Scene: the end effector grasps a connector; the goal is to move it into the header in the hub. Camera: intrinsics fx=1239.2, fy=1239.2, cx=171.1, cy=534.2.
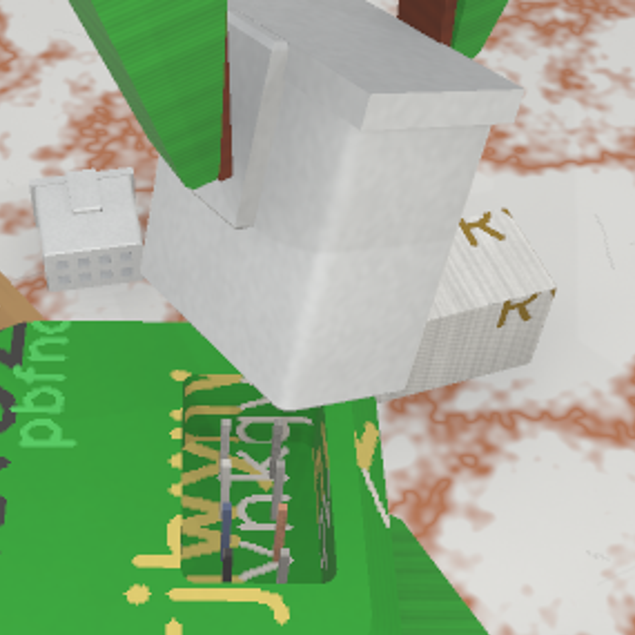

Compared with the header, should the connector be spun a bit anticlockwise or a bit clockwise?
clockwise
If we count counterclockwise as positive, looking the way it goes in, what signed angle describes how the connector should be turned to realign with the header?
-29°
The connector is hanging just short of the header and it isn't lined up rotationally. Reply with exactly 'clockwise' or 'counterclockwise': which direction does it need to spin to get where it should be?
clockwise
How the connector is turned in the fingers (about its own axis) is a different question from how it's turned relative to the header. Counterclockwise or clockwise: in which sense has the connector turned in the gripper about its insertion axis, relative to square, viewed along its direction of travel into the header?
Counterclockwise
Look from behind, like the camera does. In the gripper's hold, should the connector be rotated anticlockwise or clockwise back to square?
It should be rotated clockwise by 3 degrees.
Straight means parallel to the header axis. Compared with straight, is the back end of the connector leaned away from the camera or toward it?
Away from the camera
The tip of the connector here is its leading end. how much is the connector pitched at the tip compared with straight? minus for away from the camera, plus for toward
+17°
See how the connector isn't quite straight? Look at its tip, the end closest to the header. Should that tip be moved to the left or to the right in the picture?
Right
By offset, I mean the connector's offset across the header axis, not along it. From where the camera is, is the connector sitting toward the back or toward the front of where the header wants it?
back
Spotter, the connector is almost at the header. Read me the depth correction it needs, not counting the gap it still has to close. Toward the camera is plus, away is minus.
+4.6 mm
